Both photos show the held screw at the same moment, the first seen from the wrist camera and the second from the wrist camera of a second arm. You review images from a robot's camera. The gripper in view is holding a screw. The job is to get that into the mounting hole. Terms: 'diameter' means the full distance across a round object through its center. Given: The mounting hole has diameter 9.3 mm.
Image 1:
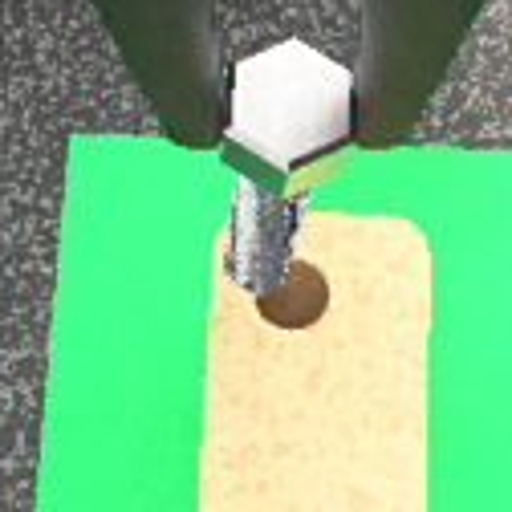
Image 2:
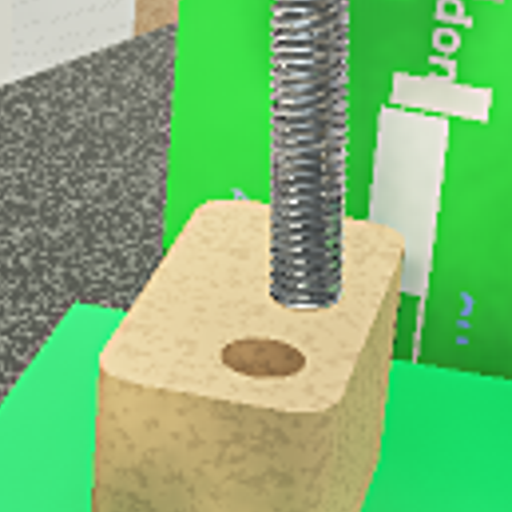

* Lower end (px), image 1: (256, 263)
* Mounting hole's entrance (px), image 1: (291, 293)
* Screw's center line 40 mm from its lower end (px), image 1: (286, 127)
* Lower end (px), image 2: (306, 296)
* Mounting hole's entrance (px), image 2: (262, 357)
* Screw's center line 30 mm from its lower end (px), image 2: (309, 16)
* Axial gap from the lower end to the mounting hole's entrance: 0.0083 m
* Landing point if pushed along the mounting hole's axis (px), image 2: (299, 367)
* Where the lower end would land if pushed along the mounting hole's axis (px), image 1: (257, 288)

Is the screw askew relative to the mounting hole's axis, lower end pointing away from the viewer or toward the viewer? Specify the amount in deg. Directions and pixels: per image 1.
Away, 2°

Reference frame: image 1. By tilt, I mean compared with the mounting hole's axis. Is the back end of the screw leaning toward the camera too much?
Yes

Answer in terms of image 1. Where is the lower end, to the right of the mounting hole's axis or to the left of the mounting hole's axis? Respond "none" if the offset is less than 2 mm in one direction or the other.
Left

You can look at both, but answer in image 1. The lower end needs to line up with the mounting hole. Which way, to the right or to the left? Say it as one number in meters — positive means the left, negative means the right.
-0.0041

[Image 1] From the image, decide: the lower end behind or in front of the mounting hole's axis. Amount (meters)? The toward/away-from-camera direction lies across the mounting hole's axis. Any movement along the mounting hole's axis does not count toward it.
Behind, 0.0008 m

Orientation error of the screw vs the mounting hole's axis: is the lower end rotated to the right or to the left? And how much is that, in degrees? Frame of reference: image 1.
Left, 5°

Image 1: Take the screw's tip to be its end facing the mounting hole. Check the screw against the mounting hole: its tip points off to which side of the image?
Left
